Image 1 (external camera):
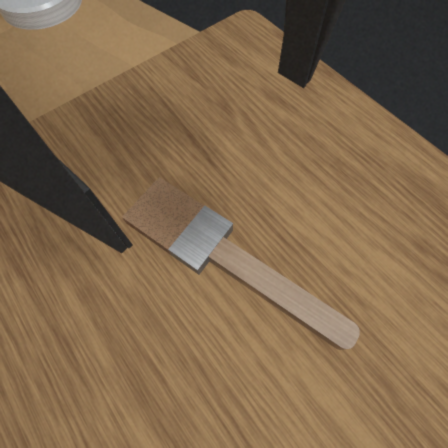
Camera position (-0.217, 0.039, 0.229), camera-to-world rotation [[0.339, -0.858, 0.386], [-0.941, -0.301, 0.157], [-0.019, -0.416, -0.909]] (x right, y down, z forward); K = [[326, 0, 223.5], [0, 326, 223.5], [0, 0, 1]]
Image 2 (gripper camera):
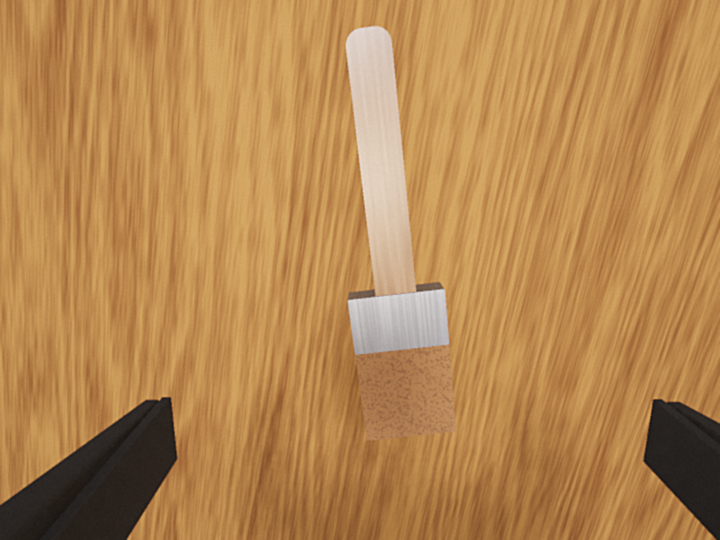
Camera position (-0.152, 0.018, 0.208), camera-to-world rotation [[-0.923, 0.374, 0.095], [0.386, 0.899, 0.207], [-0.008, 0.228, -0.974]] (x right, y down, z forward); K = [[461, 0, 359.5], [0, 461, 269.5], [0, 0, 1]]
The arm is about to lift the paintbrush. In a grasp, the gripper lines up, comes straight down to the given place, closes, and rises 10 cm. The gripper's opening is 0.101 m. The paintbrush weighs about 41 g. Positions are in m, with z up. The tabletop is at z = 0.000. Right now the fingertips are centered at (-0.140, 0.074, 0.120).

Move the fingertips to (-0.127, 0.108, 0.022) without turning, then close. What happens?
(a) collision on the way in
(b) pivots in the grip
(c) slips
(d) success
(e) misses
e

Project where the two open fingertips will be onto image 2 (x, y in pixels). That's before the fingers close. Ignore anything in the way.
(274, 379) and (504, 379)

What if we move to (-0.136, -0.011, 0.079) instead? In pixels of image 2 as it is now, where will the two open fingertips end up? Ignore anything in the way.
(74, 81) and (456, 80)

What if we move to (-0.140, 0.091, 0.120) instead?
(211, 492) and (666, 495)

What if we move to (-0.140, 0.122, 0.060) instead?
(302, 444) and (581, 445)

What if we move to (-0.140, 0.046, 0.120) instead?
(111, 314) and (611, 316)

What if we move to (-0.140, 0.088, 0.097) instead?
(234, 427) and (610, 428)

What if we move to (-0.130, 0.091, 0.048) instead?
(249, 366) and (518, 367)
